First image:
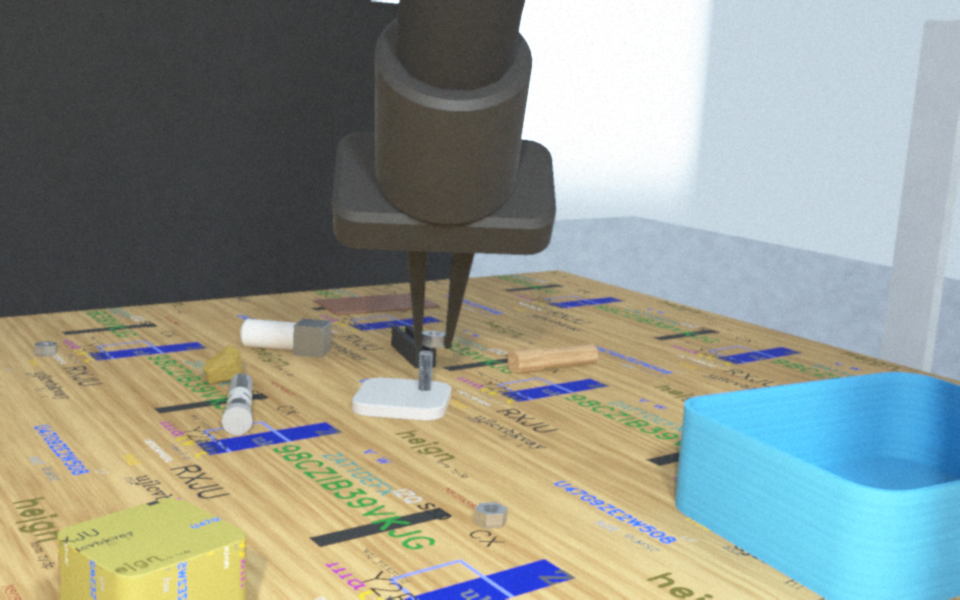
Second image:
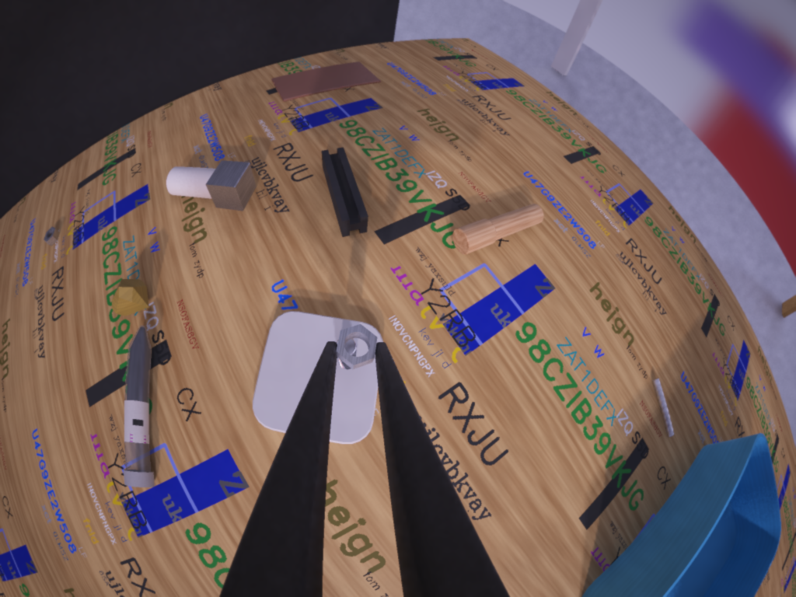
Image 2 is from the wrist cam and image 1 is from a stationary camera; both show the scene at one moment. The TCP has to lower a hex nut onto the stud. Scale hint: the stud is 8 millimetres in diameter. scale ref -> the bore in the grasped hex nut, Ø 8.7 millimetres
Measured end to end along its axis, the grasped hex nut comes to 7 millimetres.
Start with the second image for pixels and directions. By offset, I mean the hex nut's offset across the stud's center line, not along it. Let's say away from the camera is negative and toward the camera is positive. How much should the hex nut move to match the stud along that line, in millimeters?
-3 mm

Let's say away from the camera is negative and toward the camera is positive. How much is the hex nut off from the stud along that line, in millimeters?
+3 mm

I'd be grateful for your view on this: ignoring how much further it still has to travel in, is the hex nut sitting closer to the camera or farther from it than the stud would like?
closer

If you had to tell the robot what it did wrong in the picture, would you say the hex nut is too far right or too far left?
I'd say it's too far right.

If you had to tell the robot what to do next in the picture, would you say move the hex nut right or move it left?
I'd say move it left.

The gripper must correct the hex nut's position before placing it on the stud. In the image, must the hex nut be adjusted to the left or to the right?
To the left
